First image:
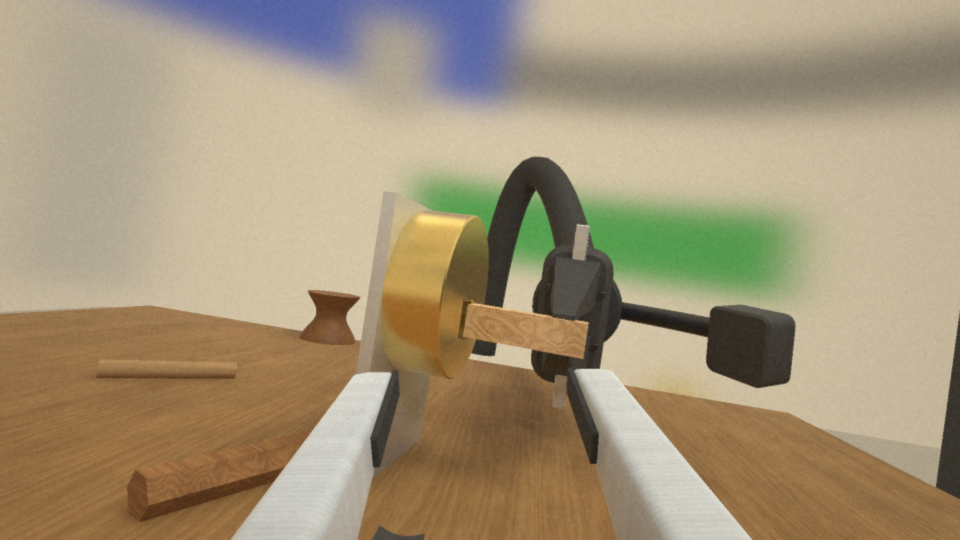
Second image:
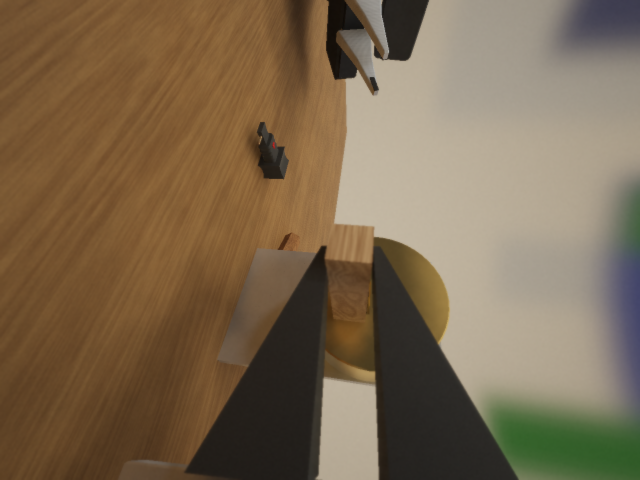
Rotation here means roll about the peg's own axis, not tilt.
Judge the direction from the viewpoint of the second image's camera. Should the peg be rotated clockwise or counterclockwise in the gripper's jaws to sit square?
counterclockwise

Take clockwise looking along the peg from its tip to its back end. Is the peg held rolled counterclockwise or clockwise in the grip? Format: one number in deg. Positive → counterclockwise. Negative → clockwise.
5.3

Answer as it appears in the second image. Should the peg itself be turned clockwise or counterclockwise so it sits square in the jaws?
counterclockwise

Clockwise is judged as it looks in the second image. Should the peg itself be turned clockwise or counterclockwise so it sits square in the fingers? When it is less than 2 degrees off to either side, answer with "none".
counterclockwise

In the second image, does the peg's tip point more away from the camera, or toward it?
away
